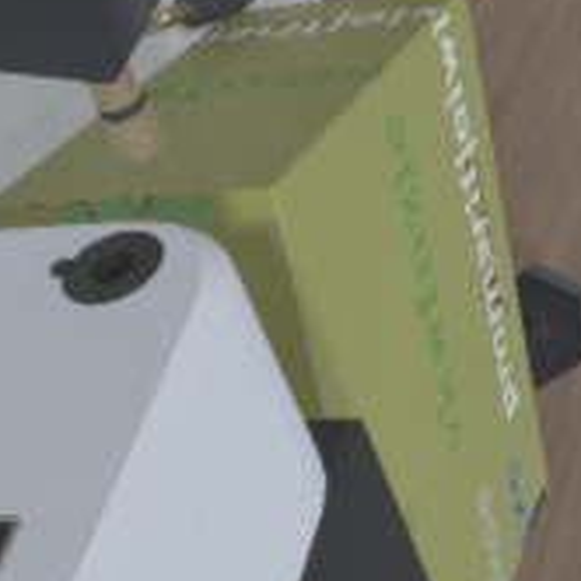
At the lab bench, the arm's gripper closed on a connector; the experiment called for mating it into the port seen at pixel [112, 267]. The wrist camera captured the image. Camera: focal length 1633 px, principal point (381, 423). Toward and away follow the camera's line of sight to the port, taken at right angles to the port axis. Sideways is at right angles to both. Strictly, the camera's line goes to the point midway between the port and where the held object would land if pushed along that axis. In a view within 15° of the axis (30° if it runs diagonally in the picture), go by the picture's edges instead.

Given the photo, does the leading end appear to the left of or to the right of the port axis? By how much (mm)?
Right, 6.3 mm
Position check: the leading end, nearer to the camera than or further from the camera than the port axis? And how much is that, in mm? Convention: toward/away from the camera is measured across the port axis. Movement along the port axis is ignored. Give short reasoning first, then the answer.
Leading end at (145, 152), port at (112, 267)
Gap along the axis ≈ 13.0 mm
Pushed straight in, it lands at (206, 281)
Its miss has a component of 53.2 px nearer to the camera
Scale that way ≈ 7.22 px/mm
Offset = 53.2 / 7.22 = 7.4 mm
So: Nearer, 7.4 mm
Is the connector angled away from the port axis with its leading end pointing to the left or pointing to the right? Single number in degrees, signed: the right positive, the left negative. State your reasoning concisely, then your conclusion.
Leading end at (145, 152)
10 mm back along its center line: (91, 41)
If it were straight, that would be at (92, 39)
The difference has a component of 2.3 px to the left
At about 14.35 px/mm, that's 2.3 / 14.35 = 0.2 mm
Its tail end leans asin(0.2 / 10) = 1° that way, so its leading end points to the right
So: 1
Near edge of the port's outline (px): (118, 279)
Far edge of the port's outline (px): (107, 255)
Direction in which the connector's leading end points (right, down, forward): [0.28, 0.66, 0.70]
